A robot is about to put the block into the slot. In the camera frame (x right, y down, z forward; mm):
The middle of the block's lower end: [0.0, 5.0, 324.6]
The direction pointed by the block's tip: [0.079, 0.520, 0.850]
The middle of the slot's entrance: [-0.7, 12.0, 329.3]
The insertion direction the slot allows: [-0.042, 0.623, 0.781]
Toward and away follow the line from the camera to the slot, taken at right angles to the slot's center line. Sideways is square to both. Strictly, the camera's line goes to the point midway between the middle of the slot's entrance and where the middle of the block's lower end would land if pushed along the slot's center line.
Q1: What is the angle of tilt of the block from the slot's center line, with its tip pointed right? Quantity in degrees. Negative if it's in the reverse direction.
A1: +7
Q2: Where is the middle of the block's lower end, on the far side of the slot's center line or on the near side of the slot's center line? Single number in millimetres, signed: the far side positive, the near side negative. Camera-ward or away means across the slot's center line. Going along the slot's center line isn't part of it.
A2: +3
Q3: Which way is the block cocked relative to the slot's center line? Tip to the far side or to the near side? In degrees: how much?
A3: far side, 7 deg
